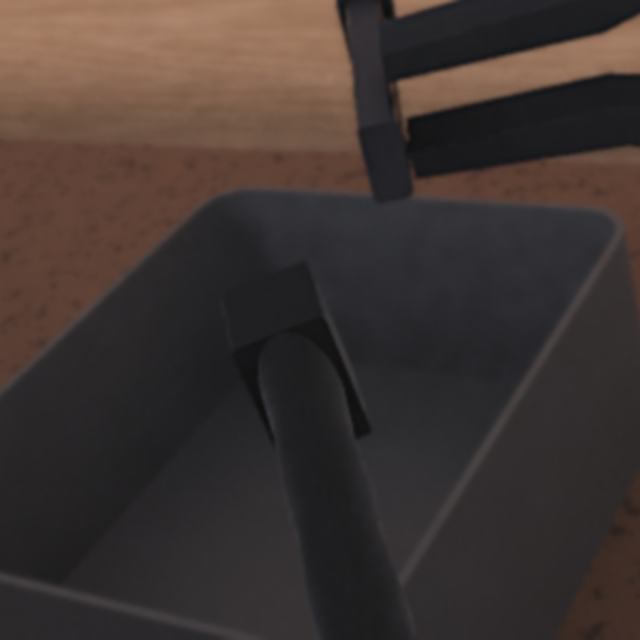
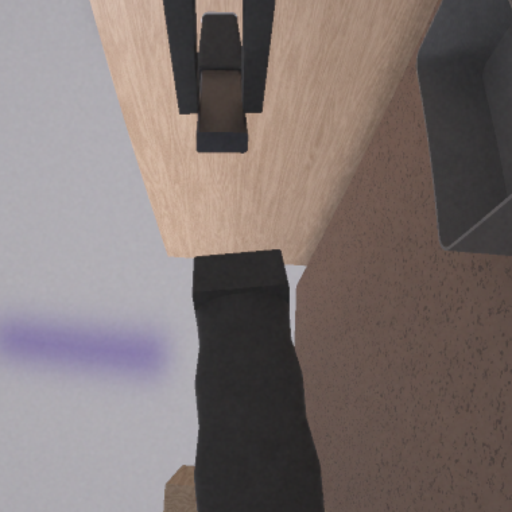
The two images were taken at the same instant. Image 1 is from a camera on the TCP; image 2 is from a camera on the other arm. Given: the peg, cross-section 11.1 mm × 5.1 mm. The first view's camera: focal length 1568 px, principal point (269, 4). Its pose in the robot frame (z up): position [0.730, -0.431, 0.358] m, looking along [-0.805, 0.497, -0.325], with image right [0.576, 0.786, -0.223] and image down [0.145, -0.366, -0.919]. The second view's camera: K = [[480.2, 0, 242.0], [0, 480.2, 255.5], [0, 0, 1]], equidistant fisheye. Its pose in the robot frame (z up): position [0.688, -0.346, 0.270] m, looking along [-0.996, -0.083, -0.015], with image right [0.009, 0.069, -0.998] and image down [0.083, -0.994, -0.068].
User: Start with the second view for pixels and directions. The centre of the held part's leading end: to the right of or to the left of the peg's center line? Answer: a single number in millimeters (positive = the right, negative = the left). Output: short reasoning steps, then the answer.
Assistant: Leading end at (239, 274), peg at (222, 142)
Gap along the axis ≈ 26.3 mm
Pushed straight on, it lands at (234, 193)
Its miss has a component of 10.1 px to the right
Scale that way ≈ 4.51 px/mm
Offset = 10.1 / 4.51 = 2.2 mm
So: 2.2

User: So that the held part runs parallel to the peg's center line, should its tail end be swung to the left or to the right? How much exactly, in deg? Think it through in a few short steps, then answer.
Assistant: Leading end at (239, 274)
30 mm back along its center line: (250, 399)
If it were straight, that would be at (247, 416)
The difference has a component of 3.3 px to the right
At about 6.92 px/mm, that's 3.3 / 6.92 = 0.5 mm
Its tail end leans asin(0.5 / 30) = 1° that way, so its leading end points to the left
So: 1° left

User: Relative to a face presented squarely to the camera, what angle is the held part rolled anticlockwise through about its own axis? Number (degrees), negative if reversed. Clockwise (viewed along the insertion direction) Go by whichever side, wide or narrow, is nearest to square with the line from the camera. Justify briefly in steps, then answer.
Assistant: Across its leading end, its midline runs from (196, 277) to (281, 270)
Square to the camera, that would run from (196, 277) to (281, 270)
So it's rolled about 0°
So: 0

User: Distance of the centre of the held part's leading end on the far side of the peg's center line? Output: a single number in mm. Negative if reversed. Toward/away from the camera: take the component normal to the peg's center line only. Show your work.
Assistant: The second view: leading end at (239, 274), peg at (222, 142)
The first view: leading end at (287, 332), peg at (385, 163)
Let g be the gap along the axis, d the offset away from the second view's camera, and s the offset to the right in the second view
s ≈ 2.2 mm
In the second view it looks 24.5 mm out along the axis: 0.49 g + 0.87 d - 0.02 s = 24.5
In the first view it looks -12.9 mm across the axis (right is positive): -0.99 d + 0.17 s = -12.9
Solving: g = 26.3 mm, d = 13.4 mm
So: 13.4

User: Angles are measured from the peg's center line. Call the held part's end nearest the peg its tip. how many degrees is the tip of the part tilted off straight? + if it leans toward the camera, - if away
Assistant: -8°

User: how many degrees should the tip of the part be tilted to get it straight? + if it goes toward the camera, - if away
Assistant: +8°

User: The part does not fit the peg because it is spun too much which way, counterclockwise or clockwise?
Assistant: counterclockwise

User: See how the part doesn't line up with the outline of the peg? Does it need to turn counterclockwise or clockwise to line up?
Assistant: clockwise
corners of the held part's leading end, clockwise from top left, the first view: (218, 292), (306, 257), (354, 371), (268, 404)
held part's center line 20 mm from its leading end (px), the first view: (317, 449)
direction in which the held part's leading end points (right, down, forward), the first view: [-0.14, -0.38, 0.91]
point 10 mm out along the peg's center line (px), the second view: (222, 167)
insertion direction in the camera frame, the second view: [-0.05, -0.68, 0.73]
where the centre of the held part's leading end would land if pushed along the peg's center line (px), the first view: (286, 205)

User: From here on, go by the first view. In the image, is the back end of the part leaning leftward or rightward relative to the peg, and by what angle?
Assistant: Rightward, 8°

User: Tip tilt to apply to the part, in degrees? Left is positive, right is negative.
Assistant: -8°
